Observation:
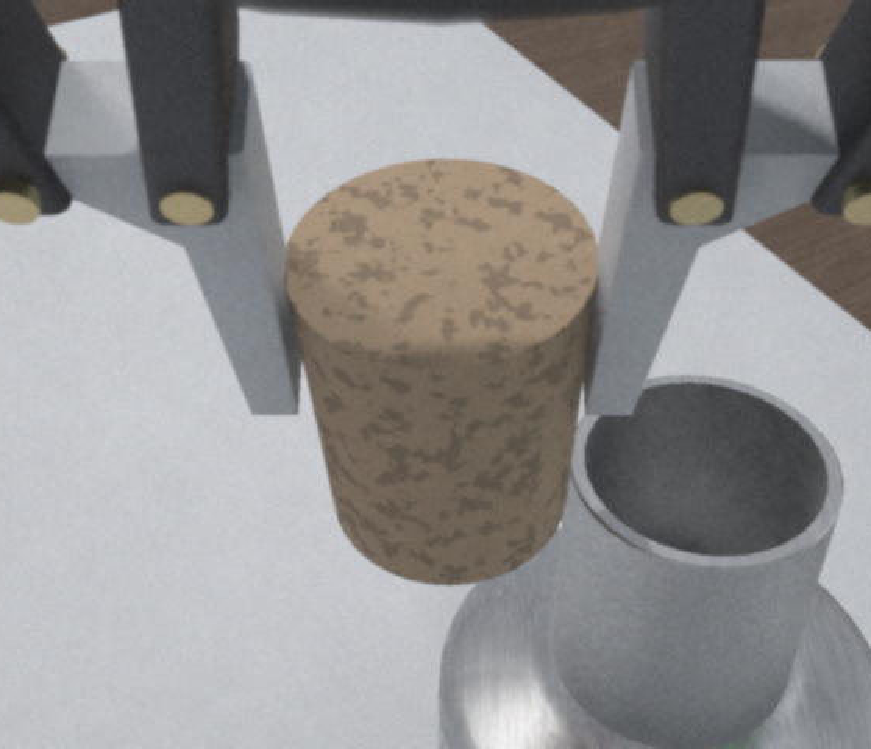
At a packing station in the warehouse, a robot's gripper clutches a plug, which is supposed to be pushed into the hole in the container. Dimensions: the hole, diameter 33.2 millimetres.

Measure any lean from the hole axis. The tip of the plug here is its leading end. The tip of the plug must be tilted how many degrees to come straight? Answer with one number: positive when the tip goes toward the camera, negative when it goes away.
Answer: +5°

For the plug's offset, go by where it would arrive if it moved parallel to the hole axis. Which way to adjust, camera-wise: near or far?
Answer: Far.

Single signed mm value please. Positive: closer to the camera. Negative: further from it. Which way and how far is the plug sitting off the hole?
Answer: 13

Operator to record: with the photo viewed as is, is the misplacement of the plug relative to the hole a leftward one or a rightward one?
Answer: Leftward

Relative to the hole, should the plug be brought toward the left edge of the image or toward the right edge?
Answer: It should be brought toward the right edge.
